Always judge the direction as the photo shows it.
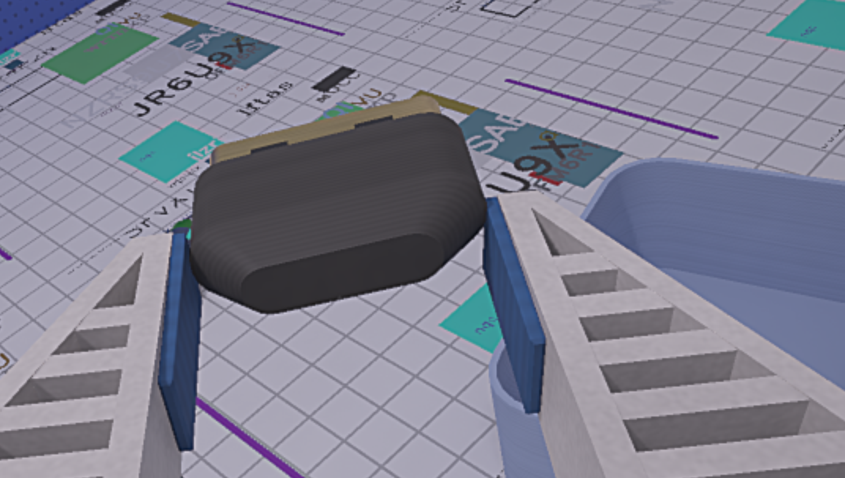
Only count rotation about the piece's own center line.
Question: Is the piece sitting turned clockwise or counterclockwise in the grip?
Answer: Counterclockwise
